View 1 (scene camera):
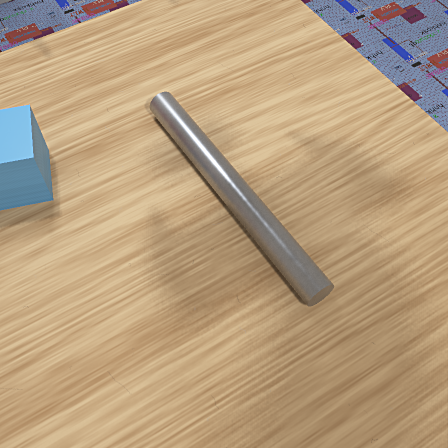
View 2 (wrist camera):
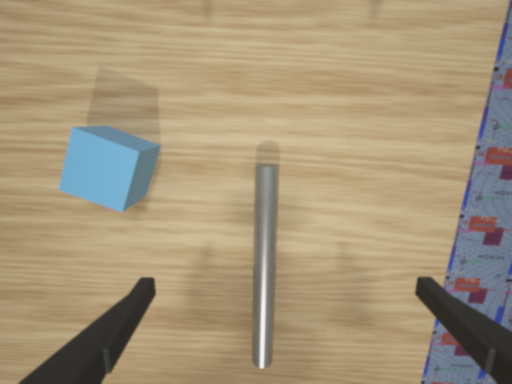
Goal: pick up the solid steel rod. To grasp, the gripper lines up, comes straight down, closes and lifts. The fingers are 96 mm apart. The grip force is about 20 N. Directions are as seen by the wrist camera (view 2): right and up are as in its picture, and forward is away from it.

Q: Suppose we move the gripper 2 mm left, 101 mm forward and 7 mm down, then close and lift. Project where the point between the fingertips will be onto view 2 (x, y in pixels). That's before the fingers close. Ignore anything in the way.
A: [267, 250]

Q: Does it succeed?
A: No

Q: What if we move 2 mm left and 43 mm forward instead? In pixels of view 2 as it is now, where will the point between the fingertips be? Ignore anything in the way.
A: [272, 259]

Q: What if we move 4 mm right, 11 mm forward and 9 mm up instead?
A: [292, 254]
